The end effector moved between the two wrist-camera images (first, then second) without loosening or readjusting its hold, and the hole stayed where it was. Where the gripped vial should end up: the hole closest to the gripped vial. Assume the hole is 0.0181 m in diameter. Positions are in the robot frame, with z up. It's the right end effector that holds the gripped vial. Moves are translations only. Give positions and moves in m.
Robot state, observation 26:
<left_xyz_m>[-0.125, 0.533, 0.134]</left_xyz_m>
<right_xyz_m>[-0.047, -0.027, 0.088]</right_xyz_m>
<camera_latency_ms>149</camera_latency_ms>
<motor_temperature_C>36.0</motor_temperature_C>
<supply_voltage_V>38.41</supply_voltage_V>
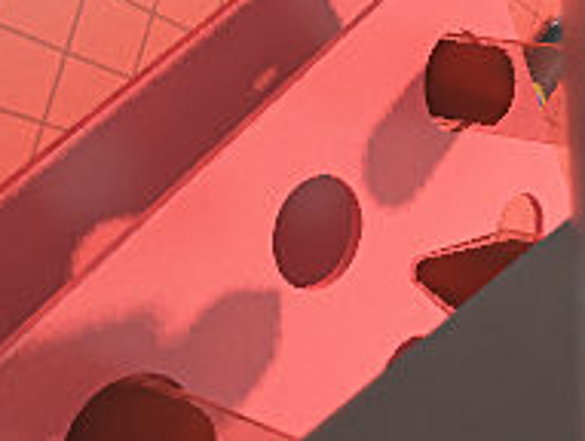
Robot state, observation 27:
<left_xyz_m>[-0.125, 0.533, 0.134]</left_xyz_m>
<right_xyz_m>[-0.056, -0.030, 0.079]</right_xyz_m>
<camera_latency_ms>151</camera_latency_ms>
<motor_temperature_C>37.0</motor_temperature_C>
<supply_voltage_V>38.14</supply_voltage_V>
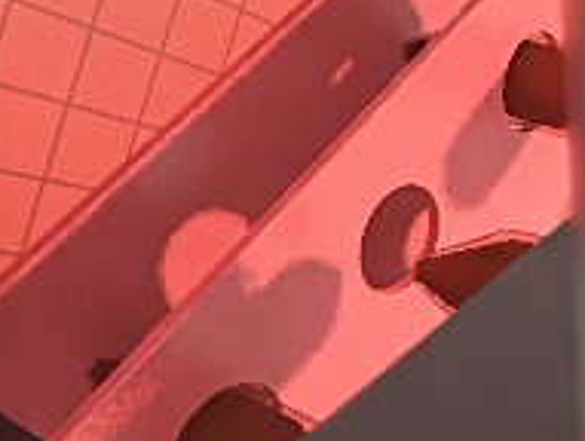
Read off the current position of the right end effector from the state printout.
[-0.056, -0.030, 0.079]

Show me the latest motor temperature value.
37.0 C

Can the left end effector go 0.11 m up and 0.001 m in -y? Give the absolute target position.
[-0.125, 0.532, 0.244]

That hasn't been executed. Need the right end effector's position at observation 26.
[-0.047, -0.027, 0.088]
